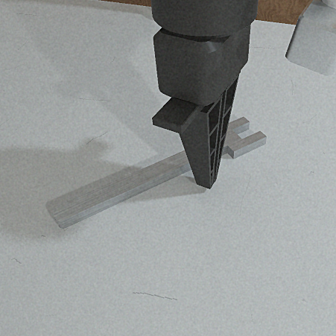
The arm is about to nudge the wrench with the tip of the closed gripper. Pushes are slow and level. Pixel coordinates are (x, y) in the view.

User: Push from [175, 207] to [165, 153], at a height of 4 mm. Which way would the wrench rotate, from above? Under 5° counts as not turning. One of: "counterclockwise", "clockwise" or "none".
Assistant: clockwise
